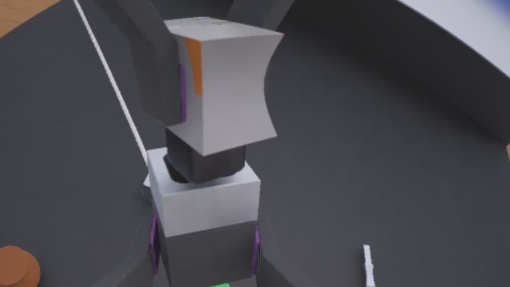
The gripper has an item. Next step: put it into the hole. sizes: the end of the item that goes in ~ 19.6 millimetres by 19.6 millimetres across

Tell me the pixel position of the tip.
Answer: (205, 164)
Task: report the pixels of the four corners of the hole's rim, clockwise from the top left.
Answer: (162, 154), (219, 145), (239, 173), (175, 184)
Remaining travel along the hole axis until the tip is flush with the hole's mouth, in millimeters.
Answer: 3.4 mm
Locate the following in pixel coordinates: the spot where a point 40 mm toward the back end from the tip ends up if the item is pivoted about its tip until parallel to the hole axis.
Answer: (203, 36)
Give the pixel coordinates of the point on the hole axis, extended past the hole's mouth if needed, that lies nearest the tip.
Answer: (198, 154)
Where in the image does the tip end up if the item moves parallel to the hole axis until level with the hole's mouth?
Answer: (205, 173)
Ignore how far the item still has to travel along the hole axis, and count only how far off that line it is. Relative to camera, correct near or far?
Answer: Far
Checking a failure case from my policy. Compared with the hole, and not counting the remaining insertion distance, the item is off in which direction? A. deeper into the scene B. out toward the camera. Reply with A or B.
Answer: B
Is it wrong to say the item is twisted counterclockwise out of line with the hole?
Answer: No
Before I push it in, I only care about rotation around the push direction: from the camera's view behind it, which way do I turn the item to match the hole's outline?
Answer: Clockwise
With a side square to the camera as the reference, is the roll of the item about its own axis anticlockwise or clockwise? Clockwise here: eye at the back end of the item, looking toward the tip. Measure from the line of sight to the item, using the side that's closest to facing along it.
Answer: Anticlockwise
